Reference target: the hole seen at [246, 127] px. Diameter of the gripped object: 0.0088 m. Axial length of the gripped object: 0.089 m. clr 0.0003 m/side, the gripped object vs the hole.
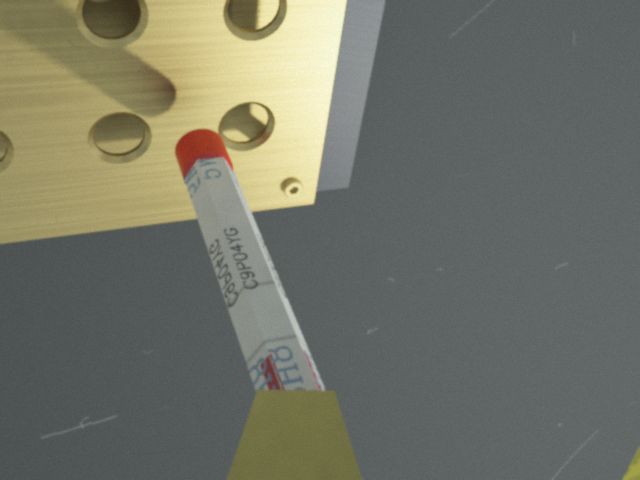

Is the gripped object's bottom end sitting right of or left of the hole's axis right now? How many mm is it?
9.6 mm left
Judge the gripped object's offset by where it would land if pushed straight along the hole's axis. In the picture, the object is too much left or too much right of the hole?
Too much left
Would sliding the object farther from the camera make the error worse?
No
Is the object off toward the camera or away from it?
toward
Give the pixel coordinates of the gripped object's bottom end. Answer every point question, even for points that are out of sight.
(198, 145)
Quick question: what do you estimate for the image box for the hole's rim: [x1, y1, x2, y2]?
[223, 106, 270, 147]
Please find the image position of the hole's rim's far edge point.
(253, 144)
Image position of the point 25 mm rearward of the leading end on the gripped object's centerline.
(233, 239)
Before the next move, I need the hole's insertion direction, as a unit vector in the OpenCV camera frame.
[-0.33, -0.67, 0.67]
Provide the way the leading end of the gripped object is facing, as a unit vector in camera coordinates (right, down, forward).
[-0.33, -0.67, 0.67]
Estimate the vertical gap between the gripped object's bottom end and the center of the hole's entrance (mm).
8.0
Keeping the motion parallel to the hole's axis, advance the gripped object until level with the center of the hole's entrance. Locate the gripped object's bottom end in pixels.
(188, 120)
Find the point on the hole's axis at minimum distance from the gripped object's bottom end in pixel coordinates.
(258, 151)
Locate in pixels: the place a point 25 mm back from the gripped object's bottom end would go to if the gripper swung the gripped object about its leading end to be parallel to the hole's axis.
(234, 239)
